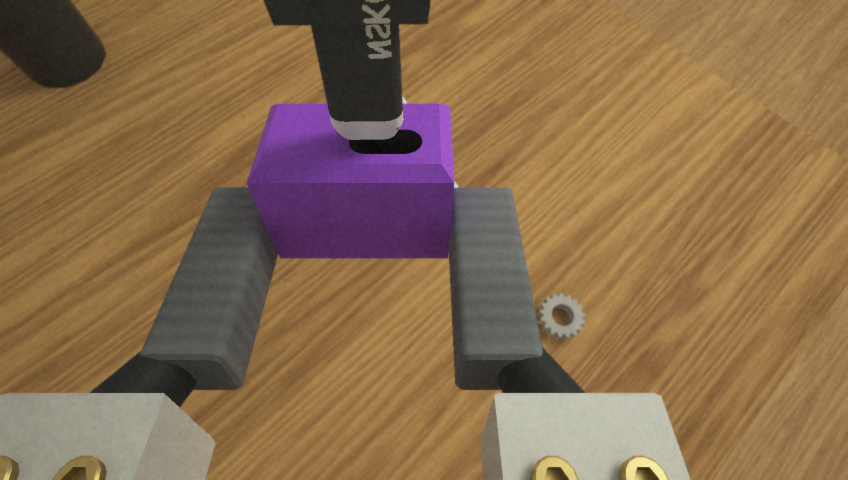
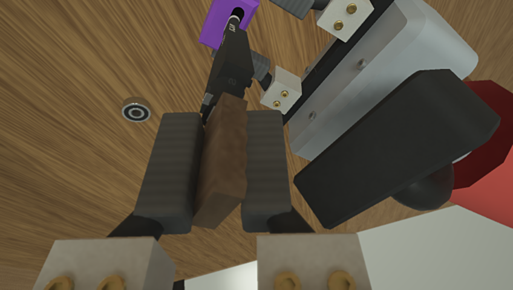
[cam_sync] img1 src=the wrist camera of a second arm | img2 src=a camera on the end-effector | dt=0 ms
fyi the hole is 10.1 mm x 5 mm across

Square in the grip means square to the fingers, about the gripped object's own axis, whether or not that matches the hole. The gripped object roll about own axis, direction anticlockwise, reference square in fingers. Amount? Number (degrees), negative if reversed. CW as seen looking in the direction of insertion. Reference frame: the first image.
-29
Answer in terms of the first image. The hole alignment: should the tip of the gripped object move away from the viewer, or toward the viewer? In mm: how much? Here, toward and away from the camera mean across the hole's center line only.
Toward, 0.9 mm
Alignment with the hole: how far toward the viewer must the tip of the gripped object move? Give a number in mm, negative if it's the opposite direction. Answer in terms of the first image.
0.9
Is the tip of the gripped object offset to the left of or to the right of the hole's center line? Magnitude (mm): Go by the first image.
Left, 2.1 mm
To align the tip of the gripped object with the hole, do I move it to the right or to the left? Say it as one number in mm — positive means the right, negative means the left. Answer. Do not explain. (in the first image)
2.1
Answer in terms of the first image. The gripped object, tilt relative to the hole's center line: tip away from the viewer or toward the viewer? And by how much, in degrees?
Away, 1°
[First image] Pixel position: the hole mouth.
(385, 141)
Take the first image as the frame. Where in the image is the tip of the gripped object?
(368, 130)
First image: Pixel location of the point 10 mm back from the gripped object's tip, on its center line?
(360, 64)
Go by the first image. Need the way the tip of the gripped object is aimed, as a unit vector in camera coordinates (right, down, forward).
[0.00, 0.58, 0.81]
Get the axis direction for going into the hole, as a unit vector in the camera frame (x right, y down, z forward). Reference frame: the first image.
[0.00, 0.60, 0.80]
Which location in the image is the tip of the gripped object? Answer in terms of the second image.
(231, 24)
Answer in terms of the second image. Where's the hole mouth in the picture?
(235, 18)
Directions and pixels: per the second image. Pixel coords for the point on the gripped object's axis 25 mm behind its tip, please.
(228, 58)
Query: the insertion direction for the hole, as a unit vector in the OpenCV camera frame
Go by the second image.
[0.01, -0.75, 0.66]
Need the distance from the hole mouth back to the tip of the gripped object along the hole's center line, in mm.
1.3 mm
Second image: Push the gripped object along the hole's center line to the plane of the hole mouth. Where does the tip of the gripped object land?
(231, 22)
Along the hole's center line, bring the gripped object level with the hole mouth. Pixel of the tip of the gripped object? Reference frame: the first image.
(369, 138)
